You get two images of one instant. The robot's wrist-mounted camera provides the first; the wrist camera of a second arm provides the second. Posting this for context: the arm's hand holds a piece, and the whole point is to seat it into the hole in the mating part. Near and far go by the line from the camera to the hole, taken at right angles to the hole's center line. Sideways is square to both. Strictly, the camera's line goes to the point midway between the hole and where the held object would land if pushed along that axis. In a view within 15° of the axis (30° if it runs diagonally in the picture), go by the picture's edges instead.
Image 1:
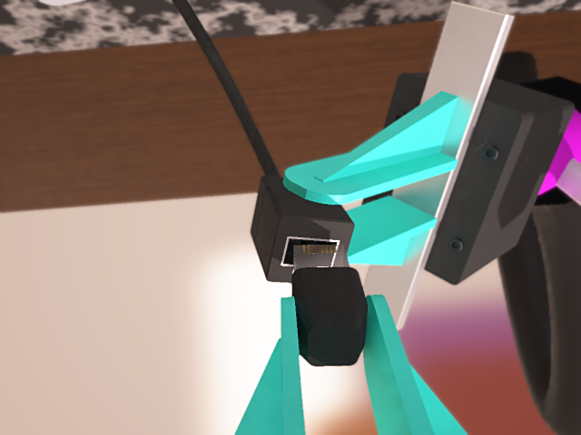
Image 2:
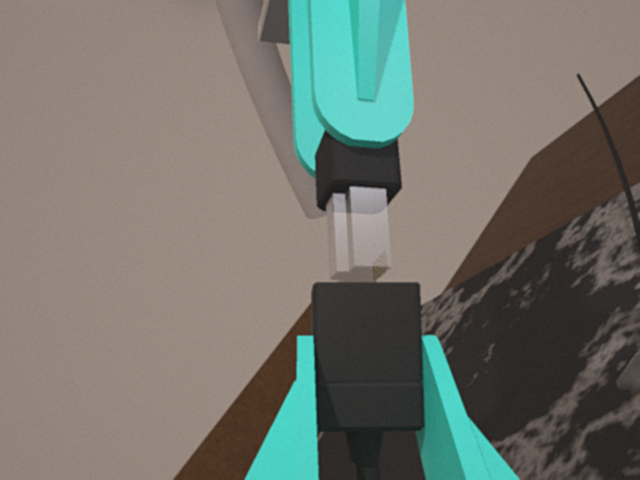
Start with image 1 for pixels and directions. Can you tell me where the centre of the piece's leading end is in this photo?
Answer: x=318, y=256
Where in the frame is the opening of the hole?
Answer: x=310, y=252
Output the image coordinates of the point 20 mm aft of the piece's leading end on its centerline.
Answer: x=326, y=307
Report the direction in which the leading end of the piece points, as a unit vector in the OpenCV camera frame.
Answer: [-0.04, -0.46, 0.89]
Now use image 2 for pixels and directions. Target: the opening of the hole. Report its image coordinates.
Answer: x=361, y=287
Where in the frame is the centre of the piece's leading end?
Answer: x=363, y=277
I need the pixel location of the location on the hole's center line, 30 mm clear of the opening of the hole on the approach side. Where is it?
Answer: x=359, y=127
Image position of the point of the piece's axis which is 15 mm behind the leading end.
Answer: x=358, y=199
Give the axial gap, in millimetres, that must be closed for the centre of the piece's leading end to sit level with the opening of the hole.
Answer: 1.6 mm
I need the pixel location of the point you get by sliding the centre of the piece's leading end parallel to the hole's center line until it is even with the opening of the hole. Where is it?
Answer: x=363, y=286
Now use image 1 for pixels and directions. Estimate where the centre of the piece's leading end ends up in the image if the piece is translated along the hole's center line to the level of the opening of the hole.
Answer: x=316, y=253
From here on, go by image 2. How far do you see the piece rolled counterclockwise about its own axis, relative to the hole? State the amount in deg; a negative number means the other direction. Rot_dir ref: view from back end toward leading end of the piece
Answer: +12
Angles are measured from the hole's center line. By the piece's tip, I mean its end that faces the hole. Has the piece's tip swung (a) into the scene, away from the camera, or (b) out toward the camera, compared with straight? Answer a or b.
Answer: b
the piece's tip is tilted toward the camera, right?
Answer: yes
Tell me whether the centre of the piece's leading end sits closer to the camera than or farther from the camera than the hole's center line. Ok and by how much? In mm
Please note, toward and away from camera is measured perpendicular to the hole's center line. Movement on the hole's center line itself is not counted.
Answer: 1.6 mm closer
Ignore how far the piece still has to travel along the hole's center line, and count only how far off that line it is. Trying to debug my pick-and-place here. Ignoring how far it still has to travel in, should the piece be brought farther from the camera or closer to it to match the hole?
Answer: Farther
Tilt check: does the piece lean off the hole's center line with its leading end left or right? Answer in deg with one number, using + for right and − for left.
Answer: +2
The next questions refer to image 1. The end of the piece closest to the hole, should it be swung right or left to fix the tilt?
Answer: It should be swung left.
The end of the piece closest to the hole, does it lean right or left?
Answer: It leans right.
